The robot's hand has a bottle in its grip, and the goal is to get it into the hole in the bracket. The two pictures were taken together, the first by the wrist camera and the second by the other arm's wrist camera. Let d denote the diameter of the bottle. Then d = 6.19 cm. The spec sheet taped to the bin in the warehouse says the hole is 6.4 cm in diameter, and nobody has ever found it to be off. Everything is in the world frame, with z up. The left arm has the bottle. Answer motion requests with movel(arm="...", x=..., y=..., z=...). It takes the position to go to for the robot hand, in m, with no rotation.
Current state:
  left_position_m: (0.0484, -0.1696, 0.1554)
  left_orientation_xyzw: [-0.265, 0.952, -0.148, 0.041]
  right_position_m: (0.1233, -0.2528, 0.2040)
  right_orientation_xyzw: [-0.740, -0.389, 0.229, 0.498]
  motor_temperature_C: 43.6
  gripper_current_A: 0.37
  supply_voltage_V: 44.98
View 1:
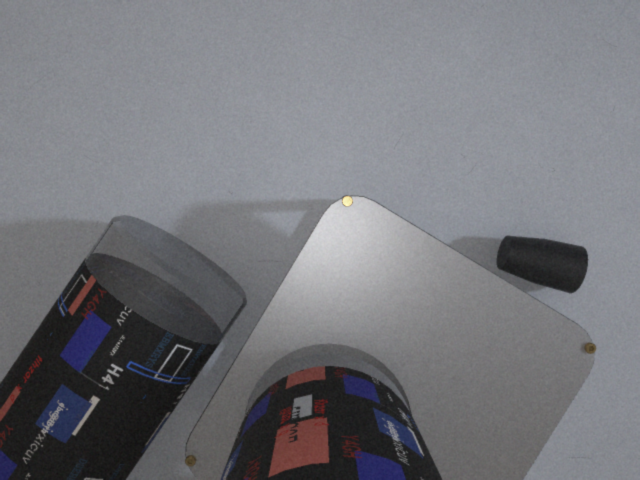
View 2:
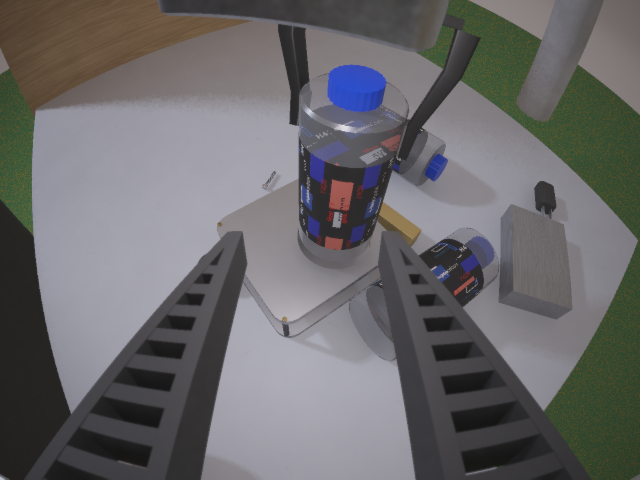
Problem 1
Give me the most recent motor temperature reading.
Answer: 43.6 C
